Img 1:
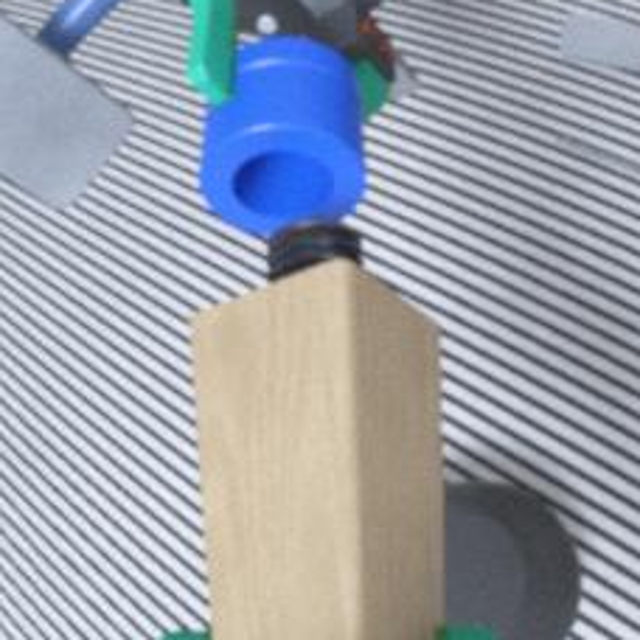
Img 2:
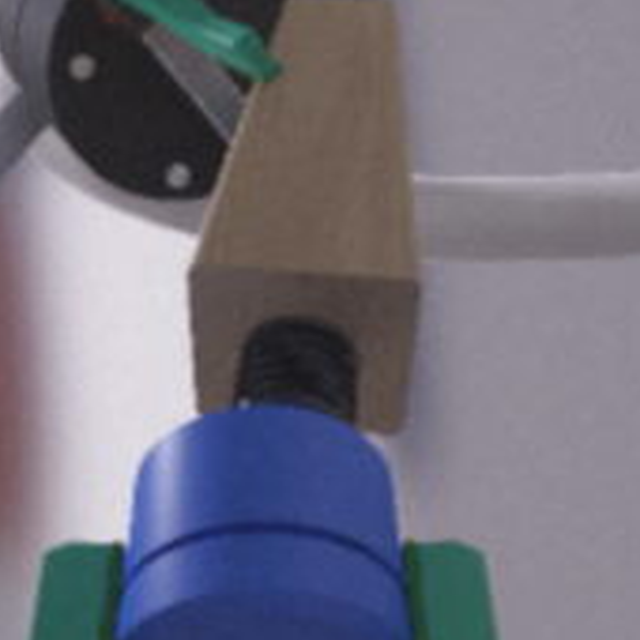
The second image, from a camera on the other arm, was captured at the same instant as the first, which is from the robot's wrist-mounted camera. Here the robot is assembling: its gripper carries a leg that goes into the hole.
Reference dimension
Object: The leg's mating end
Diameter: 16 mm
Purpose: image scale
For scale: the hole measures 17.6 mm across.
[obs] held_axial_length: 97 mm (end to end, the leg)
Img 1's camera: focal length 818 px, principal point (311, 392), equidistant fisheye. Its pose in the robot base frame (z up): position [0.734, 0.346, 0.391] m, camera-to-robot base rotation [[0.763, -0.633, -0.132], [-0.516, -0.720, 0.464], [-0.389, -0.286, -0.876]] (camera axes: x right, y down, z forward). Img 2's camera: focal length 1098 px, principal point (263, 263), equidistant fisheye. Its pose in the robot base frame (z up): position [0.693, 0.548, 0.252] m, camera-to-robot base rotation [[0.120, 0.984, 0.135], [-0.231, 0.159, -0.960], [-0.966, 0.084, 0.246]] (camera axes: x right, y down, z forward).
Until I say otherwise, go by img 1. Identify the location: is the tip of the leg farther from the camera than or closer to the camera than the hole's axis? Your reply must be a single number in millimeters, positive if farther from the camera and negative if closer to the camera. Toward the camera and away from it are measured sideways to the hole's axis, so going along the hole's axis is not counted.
0.0

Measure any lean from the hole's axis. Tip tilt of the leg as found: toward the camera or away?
As found, the tip is tilted 7° toward the camera.

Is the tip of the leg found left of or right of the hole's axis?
Right

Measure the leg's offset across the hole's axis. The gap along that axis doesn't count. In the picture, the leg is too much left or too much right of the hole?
Too much right

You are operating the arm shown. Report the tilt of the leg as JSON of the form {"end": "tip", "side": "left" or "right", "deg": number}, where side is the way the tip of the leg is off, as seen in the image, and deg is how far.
{"end": "tip", "side": "left", "deg": 2}
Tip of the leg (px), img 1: (314, 241)
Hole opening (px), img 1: (282, 186)
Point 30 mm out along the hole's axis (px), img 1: (280, 335)
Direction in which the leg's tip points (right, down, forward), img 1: [-0.04, -0.94, 0.34]
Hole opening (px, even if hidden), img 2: (263, 494)
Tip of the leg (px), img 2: (289, 440)
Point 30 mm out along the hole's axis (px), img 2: (263, 318)
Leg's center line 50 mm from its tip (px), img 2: (321, 192)
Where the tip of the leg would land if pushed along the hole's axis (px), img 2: (291, 517)
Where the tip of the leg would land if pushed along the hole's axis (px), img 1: (313, 186)
